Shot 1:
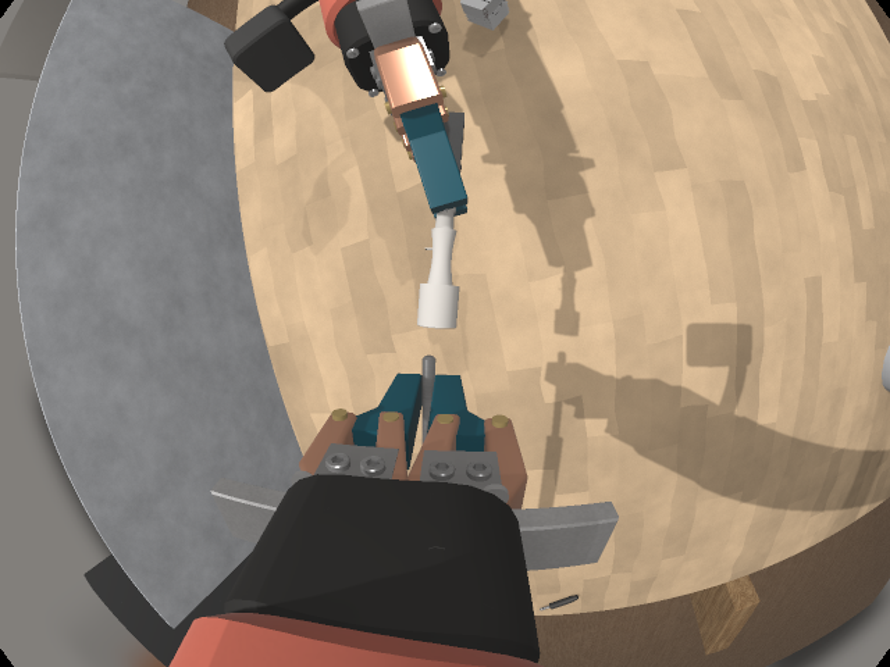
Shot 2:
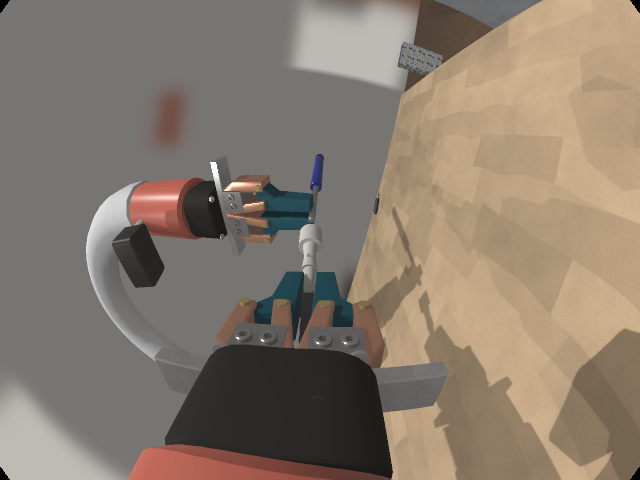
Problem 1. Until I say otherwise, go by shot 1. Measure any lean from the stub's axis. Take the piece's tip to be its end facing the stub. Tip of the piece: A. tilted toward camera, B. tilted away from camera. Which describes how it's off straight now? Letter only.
A

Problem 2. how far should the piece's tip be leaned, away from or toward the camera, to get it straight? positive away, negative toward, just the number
+1.7°

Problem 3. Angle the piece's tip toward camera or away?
away

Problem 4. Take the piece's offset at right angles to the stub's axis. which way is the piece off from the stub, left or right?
right

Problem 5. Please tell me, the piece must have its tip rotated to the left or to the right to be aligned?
To the right.

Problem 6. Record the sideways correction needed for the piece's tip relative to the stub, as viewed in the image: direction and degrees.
Right, 3.2°

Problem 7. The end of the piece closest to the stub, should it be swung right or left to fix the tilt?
It should be swung right.
